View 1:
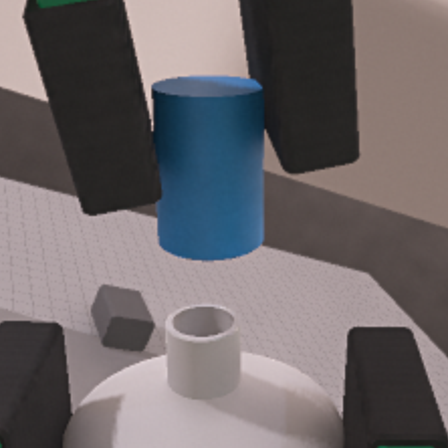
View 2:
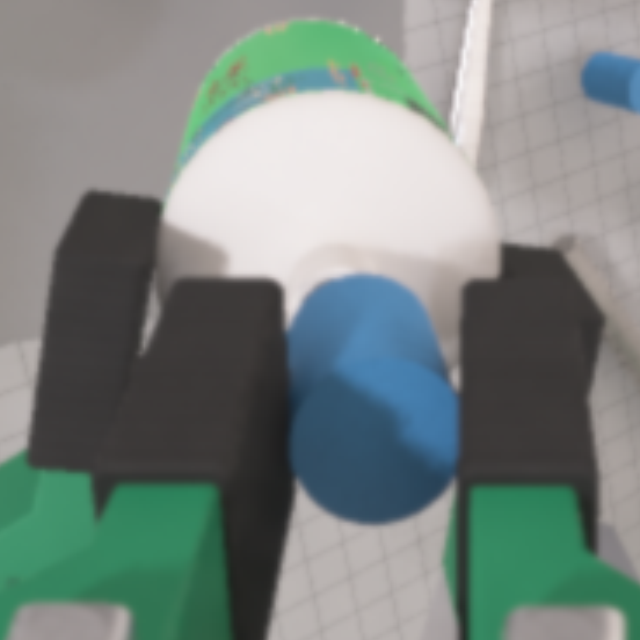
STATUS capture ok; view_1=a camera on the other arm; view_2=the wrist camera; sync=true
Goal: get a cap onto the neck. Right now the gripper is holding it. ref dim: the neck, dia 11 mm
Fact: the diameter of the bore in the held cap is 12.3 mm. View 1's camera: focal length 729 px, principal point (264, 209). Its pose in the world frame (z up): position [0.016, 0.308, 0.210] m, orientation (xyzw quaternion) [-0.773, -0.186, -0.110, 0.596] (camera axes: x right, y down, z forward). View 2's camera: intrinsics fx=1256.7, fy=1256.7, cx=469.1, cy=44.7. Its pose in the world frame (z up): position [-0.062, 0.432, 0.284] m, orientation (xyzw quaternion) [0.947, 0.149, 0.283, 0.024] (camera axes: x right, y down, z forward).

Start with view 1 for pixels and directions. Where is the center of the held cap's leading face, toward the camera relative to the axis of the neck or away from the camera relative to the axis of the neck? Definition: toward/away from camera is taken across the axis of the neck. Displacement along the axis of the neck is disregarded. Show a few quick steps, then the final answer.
View 1: leading end at (210, 240), neck at (203, 321)
View 2: leading end at (360, 343), neck at (339, 317)
Let g be the gap along the axis, d the offset away from view 1's camera, and s the offset to the right in view 1
s ≈ 1.3 mm
In view 1 it looks 11.3 mm out along the axis: 0.87 g + 0.48 d = 11.3
In view 2 it looks 2.9 mm out along the axis: 0.35 g - 0.91 d + 0.21 s = 2.9
Solving: g = 12.0 mm, d = 1.7 mm
So: Away
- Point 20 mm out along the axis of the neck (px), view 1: (200, 190)
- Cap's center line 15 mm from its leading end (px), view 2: (372, 406)
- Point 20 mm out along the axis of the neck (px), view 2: (351, 392)
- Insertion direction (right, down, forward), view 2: [-0.16, -0.14, 0.98]
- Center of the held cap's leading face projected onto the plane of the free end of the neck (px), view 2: (352, 302)
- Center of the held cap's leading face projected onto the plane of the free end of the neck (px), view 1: (212, 315)
